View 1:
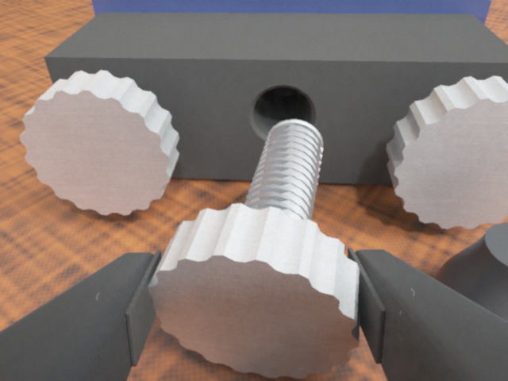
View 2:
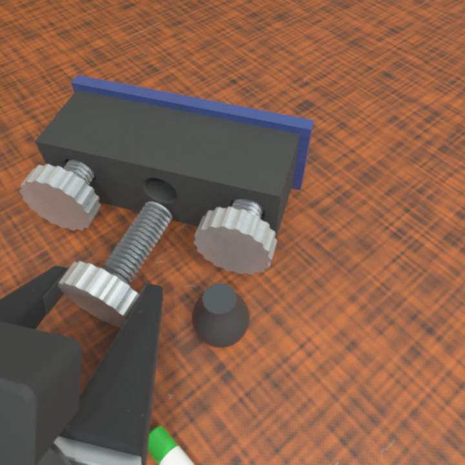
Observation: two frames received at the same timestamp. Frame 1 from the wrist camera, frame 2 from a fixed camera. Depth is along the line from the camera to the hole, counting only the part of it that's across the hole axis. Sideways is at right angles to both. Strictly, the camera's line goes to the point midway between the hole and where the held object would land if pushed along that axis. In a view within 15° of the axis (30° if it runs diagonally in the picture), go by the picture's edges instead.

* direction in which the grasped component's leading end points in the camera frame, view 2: [0.43, -0.77, 0.48]

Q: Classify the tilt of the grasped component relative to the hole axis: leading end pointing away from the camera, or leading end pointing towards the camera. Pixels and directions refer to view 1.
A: towards

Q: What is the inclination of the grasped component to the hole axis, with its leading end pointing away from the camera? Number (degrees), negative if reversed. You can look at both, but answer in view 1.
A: -4
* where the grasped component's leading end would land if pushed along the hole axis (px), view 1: (295, 123)
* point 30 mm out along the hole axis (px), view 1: (279, 176)
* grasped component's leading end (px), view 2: (159, 210)

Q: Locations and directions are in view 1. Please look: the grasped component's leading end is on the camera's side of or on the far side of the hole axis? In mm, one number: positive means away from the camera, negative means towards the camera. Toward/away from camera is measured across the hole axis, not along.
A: +2.2
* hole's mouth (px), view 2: (159, 191)
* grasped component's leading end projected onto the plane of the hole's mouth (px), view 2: (167, 195)
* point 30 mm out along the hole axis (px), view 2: (136, 235)
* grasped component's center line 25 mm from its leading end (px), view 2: (133, 249)
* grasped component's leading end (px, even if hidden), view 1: (295, 142)
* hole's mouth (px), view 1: (282, 116)

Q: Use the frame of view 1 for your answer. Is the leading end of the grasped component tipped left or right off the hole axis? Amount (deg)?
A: right, 8 degrees

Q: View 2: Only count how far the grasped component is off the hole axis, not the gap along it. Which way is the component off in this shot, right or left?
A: It's off to the right.

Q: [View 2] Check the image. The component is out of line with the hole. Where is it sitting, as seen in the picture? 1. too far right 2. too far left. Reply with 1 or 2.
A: 1
